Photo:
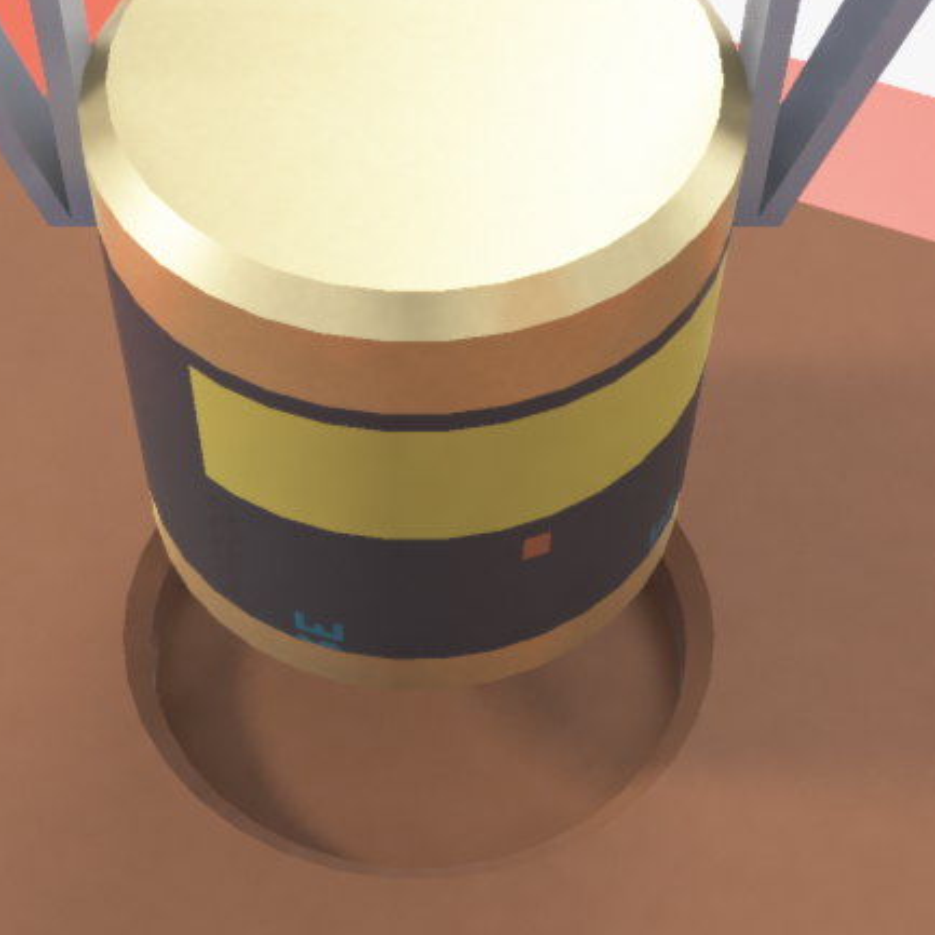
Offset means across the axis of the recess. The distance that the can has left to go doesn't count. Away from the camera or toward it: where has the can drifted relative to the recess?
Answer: Away from it

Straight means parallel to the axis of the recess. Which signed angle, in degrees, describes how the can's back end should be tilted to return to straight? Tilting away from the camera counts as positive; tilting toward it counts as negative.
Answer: +2°

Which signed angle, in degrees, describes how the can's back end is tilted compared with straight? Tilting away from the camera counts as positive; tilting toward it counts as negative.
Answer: -2°

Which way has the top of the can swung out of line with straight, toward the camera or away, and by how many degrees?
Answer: Toward the camera, 2°
